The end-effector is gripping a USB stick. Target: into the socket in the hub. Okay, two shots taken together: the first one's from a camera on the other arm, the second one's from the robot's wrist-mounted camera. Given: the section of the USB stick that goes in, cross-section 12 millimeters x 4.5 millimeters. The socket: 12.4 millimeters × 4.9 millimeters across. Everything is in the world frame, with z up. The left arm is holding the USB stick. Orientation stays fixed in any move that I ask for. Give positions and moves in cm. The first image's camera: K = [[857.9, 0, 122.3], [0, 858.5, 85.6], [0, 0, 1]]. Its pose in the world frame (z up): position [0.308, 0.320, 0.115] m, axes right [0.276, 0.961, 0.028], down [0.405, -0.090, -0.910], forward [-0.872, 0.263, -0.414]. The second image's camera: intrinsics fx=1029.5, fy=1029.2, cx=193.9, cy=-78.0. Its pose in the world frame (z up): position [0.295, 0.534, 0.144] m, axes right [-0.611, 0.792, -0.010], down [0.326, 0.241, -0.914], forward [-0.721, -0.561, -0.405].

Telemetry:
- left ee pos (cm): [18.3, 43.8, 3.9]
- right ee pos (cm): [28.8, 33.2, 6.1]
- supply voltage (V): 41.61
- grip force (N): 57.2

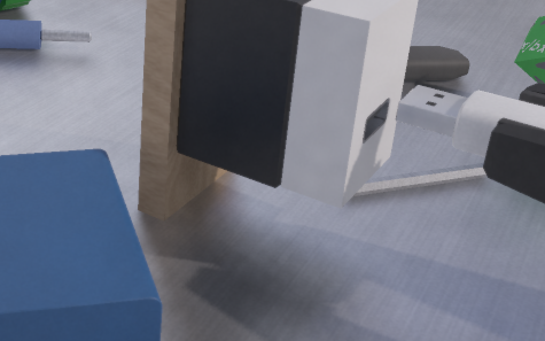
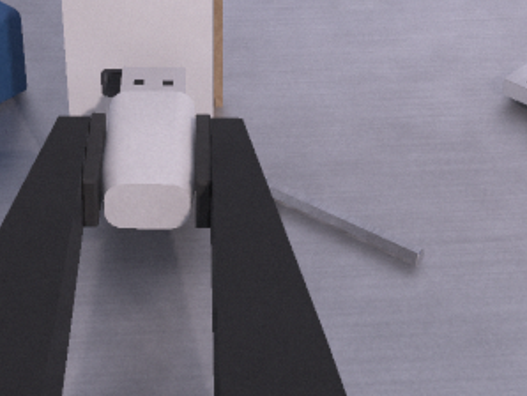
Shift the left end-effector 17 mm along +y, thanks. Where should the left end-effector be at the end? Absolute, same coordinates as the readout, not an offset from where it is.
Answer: [18.3, 45.5, 3.9]
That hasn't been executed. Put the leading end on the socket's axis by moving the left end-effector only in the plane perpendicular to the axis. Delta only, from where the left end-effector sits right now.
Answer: [0.2, -0.3, -0.4]
